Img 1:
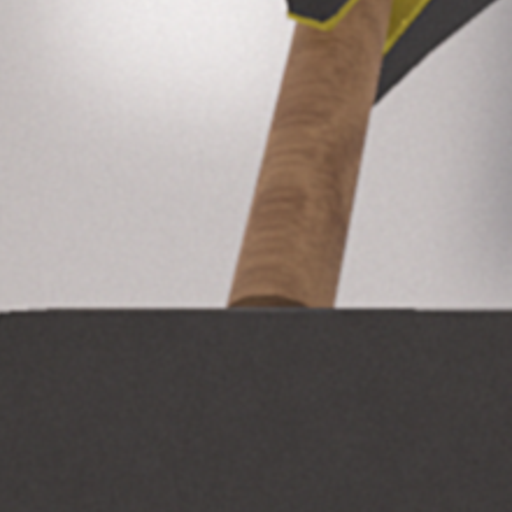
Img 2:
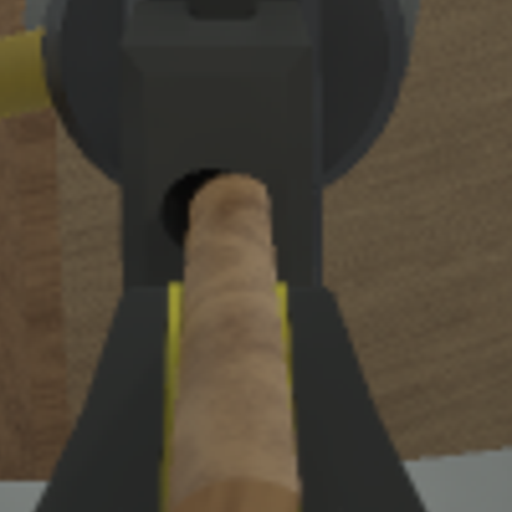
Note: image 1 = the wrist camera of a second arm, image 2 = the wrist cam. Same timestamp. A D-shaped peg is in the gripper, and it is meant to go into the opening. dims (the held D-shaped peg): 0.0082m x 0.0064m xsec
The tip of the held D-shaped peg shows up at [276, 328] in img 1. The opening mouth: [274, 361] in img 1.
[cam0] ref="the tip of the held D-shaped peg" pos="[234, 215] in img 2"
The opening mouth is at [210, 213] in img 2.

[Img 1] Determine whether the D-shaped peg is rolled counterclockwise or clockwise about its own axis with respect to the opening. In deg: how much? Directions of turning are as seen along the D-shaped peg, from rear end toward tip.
11° clockwise
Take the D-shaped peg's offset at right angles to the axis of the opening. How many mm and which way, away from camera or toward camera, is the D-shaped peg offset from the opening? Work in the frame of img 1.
3 mm away from the camera.
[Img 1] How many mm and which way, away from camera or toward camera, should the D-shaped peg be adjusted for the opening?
3 mm toward the camera.
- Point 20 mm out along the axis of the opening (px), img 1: [314, 172]
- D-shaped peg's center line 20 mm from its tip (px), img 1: [314, 150]
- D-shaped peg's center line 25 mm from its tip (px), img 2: [236, 296]
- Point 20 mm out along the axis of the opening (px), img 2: [208, 273]
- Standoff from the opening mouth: 5 mm
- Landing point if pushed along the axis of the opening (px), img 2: [234, 201]
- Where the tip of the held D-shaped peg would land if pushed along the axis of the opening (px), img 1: [265, 379]
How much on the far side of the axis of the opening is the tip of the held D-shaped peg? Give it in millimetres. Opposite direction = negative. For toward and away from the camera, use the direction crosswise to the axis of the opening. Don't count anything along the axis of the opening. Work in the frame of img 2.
-1
